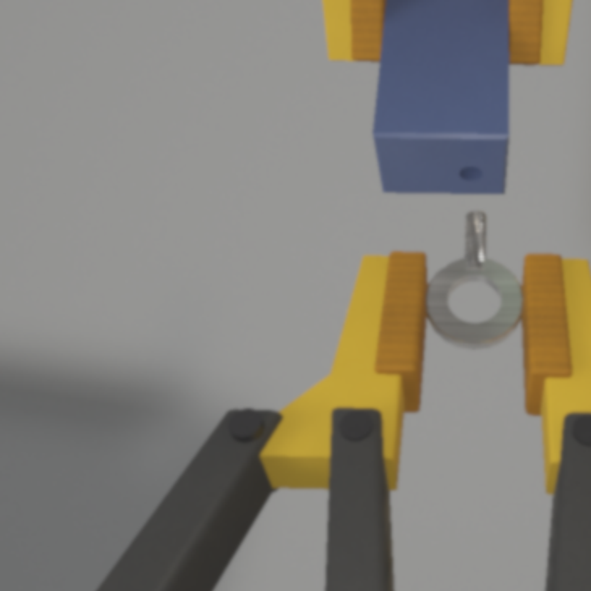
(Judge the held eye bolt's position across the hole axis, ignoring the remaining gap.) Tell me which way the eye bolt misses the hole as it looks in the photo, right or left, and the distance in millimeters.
Right, 1.0 millimeters

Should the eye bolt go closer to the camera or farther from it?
Closer
